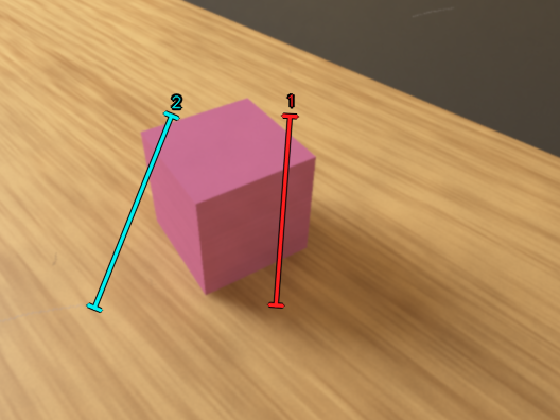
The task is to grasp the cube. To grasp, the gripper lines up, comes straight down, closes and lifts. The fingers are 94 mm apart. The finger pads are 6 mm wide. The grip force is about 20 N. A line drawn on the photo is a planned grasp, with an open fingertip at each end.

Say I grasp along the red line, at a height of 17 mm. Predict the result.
It slips out as the fingers close.
